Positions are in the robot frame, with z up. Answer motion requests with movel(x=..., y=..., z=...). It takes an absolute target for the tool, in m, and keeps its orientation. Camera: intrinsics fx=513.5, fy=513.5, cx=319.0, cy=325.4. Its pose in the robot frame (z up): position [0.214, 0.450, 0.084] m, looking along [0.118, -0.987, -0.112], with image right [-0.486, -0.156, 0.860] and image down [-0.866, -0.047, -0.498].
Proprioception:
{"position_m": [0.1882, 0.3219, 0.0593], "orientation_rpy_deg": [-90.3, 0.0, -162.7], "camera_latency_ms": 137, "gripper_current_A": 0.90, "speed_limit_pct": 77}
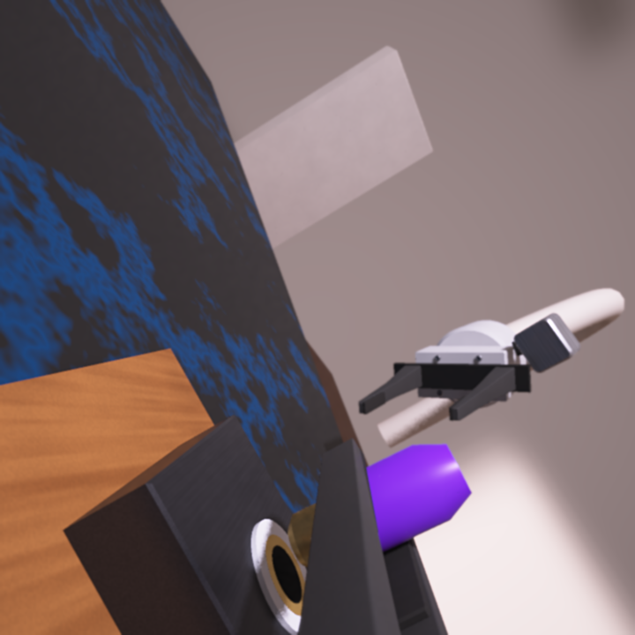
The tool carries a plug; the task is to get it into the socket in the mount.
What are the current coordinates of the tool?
[0.1882, 0.3219, 0.0593]
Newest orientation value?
[-90.3, 0.0, -162.7]
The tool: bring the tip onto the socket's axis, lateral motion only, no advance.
movel(x=0.1817, y=0.3147, z=0.0593)
